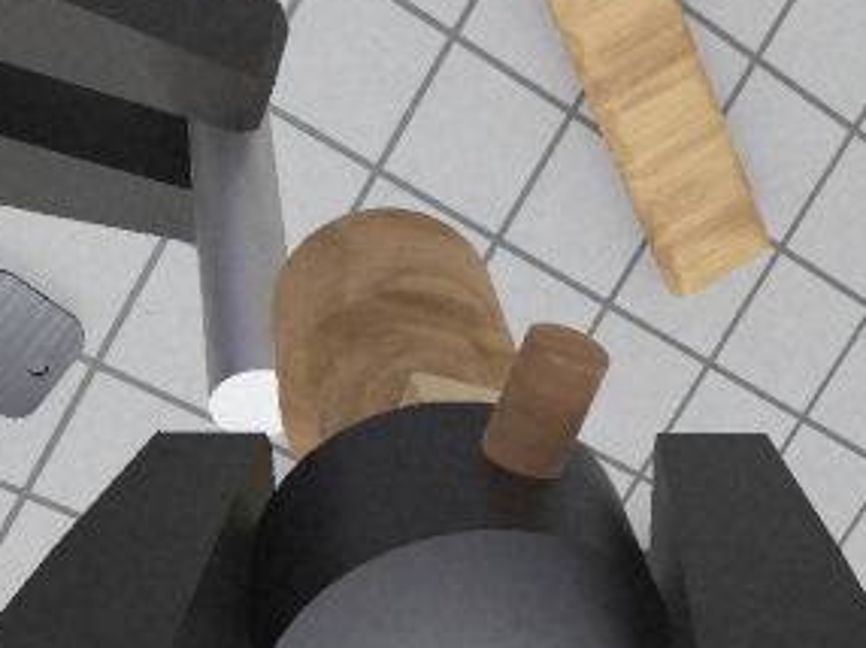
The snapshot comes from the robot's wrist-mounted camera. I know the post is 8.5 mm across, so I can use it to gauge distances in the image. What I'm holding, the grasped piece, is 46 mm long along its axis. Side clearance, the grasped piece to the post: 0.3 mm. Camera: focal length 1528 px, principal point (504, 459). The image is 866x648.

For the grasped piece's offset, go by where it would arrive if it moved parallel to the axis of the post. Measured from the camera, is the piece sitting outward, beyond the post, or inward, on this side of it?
Inward
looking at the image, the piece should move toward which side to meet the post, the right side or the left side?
the left side
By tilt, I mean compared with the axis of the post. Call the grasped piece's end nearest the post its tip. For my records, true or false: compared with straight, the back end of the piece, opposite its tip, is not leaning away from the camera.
True
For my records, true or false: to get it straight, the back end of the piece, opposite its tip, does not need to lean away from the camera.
False
